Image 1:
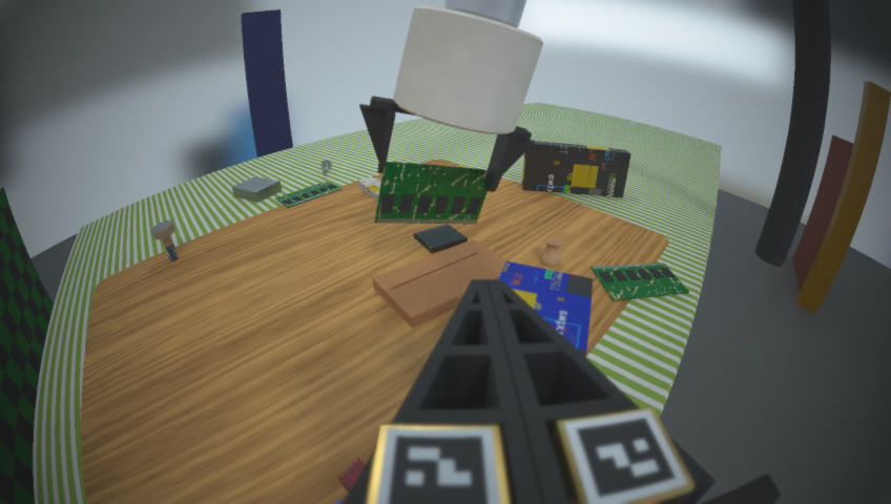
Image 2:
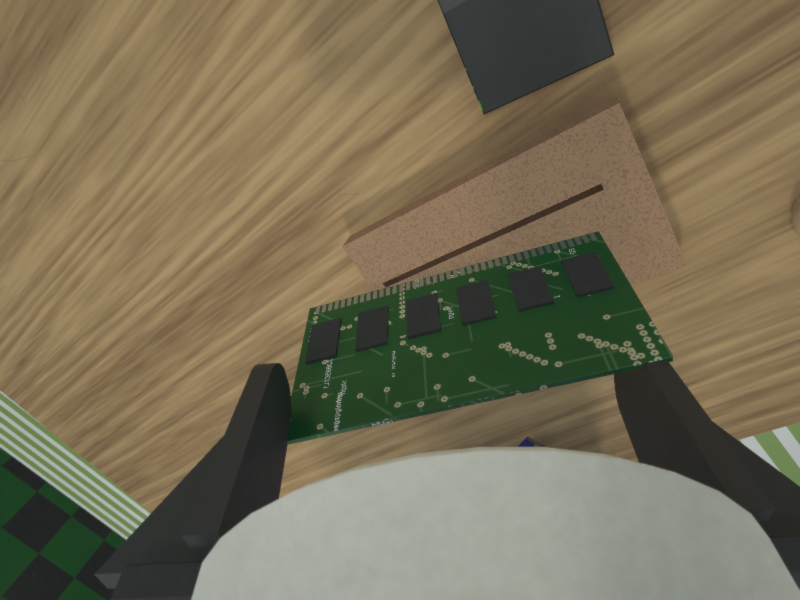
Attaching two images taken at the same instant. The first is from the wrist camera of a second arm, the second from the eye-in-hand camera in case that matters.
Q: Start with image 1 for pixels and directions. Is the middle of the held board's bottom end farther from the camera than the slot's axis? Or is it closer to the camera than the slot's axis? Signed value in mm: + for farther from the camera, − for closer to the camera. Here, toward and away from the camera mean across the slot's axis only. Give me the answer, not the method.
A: 7.2
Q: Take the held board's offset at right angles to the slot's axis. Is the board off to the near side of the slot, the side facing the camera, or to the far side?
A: far
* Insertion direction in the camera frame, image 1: [0.00, 0.86, 0.51]
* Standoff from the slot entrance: 38.7 mm
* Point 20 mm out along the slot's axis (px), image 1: (437, 248)
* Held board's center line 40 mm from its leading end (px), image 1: (440, 176)
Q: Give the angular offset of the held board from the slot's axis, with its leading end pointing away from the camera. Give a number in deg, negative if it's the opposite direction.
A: 5
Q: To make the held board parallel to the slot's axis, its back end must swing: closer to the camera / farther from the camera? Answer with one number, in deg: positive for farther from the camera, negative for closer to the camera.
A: 5
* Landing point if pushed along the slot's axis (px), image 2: (465, 220)
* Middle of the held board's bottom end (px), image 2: (447, 273)
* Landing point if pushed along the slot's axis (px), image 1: (429, 265)
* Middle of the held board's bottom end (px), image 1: (428, 223)
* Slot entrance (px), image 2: (481, 241)
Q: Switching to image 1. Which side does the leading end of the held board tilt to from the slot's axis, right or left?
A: Left
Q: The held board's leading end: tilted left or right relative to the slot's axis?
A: Left
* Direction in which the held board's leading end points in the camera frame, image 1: [-0.24, 0.79, 0.56]
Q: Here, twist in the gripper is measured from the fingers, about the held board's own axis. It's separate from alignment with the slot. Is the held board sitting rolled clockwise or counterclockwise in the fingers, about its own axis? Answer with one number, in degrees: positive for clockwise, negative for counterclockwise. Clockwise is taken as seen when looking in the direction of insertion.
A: -14
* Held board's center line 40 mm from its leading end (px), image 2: (460, 374)
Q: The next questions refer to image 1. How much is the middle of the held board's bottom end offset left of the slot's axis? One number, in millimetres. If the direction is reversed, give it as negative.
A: 6.5
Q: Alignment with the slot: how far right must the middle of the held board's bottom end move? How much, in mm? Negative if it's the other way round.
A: 6.5
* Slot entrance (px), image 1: (437, 269)
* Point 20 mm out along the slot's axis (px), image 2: (474, 267)
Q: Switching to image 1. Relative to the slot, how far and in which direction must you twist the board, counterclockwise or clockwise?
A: Twist it 15° counterclockwise.
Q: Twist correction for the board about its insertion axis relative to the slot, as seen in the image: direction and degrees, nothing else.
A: counterclockwise 15°
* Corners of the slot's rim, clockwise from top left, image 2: (385, 281), (596, 185), (599, 191), (388, 286)
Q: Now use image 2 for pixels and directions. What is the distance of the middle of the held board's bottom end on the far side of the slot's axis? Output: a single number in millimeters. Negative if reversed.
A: -6.0
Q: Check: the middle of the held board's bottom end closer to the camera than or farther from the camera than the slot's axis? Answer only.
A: Closer
